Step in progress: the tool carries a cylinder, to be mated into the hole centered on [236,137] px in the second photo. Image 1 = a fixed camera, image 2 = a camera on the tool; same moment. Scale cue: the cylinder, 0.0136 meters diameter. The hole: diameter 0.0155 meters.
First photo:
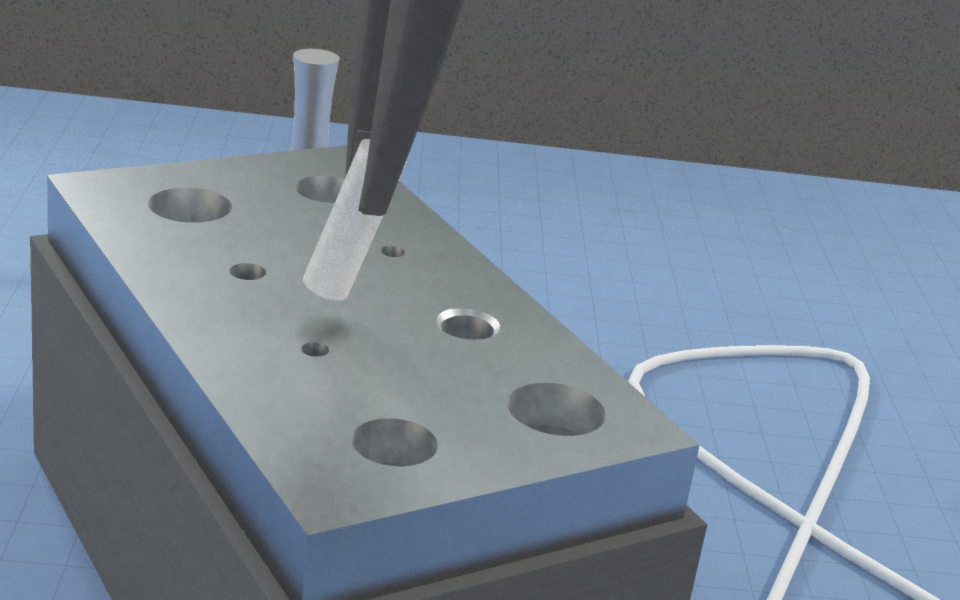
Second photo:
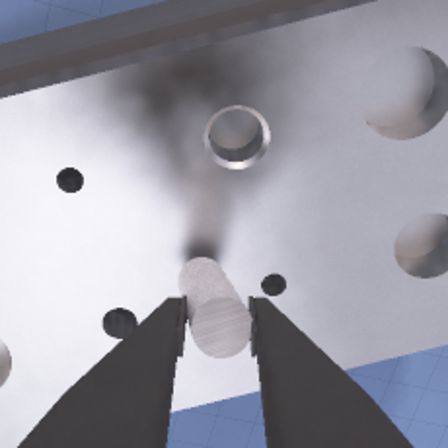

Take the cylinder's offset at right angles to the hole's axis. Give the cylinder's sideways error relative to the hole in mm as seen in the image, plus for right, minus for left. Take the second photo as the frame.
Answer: -16.1 mm
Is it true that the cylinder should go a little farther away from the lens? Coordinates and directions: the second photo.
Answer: No
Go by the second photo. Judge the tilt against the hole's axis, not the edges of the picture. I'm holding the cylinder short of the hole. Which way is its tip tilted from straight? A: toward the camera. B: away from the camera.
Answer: B
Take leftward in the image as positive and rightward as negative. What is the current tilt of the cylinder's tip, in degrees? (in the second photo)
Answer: 6°
